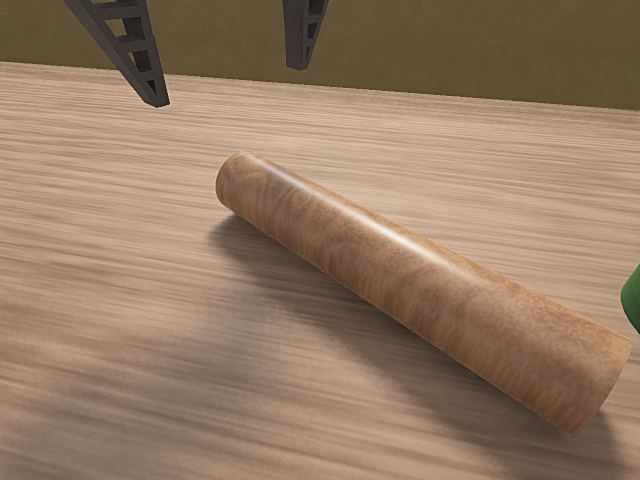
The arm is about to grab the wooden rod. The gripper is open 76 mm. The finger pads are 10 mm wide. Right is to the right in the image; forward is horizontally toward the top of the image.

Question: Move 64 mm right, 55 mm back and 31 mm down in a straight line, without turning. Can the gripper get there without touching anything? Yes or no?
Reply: Yes
